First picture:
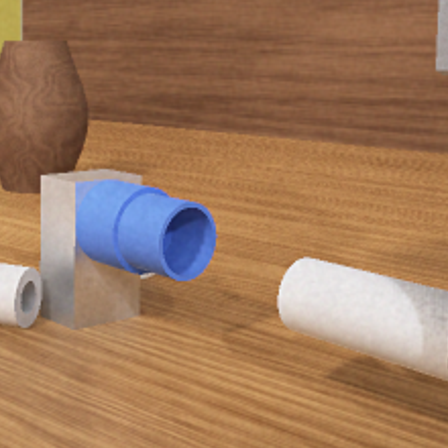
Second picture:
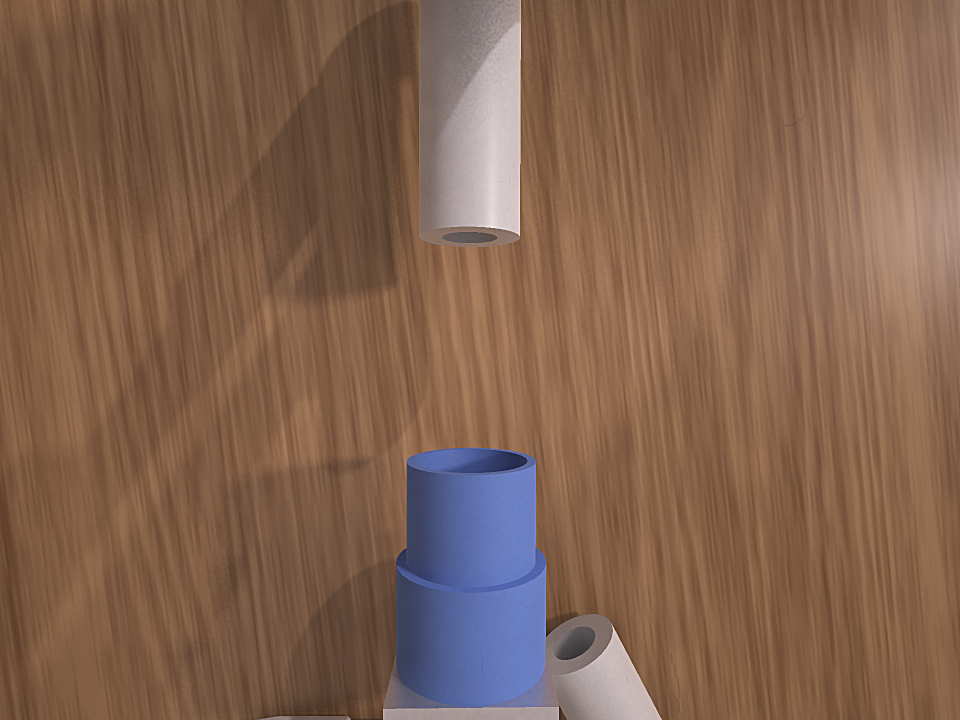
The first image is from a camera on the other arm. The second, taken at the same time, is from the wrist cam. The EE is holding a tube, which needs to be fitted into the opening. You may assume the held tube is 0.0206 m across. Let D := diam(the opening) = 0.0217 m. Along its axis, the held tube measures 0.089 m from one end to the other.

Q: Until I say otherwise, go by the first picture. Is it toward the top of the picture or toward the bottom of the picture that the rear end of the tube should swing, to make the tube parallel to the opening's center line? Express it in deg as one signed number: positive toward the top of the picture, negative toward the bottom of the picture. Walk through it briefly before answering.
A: Tip at (302, 294)
30 mm back along its center line: (400, 322)
If it were straight, that would be at (400, 322)
The difference has a component of 0.0 px toward the top of the picture
At about 4.05 px/mm, that's 0.0 / 4.05 = 0.0 mm
Its rear end leans asin(0.0 / 30) = 0° that way
Answer: 0
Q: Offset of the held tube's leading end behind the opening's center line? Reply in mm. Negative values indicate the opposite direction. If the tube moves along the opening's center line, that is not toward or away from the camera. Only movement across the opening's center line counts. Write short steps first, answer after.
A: The first picture: tip at (302, 294), opening at (188, 241)
The second picture: tip at (469, 237), opening at (471, 459)
Let g be the gap along the axis, d the offset away from the first picture's camera, and s the offset downward in the first picture
s ≈ 6.2 mm
In the first picture it looks 33.5 mm out along the axis: 0.72 g + 0.69 d - 0.01 s = 33.5
In the second picture it looks -0.5 mm across the axis (right is positive): -0.95 d + 0.31 s = -0.5
Solving: g = 44.2 mm, d = 2.5 mm
Answer: 2.5
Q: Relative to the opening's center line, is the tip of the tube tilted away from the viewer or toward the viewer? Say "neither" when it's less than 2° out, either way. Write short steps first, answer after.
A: Tip at (302, 294)
30 mm back along its center line: (400, 322)
If it were straight, that would be at (400, 322)
The difference has a component of 0.0 px away from the viewer
At about 2.28 px/mm, that's 0.0 / 2.28 = 0.0 mm
Its rear end leans asin(0.0 / 30) = 0° that way
Answer: neither
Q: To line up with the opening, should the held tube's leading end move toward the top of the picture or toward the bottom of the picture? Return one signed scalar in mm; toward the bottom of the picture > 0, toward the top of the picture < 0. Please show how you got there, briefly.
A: Tip at (302, 294), opening at (188, 241)
Gap along the axis ≈ 44.2 mm
Pushed straight in, it lands at (188, 262)
Its miss has a component of 20.0 px toward the bottom of the picture
Scale that way ≈ 3.21 px/mm
Offset = 20.0 / 3.21 = 6.2 mm
Answer: -6.2
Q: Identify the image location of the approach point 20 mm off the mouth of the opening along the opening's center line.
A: (236, 254)
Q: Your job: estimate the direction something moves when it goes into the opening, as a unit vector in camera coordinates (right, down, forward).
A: [-0.58, -0.08, 0.81]
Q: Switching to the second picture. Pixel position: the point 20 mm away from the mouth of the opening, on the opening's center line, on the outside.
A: (471, 356)
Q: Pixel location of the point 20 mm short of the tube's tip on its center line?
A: (469, 138)
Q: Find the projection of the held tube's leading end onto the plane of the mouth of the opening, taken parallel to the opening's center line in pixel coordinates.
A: (469, 452)
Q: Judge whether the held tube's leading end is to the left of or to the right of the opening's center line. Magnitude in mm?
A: 0.5 mm left
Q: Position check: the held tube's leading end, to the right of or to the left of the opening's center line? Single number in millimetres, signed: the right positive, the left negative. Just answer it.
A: -0.5
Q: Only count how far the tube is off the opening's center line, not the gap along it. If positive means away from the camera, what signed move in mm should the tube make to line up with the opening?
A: -6.7 mm
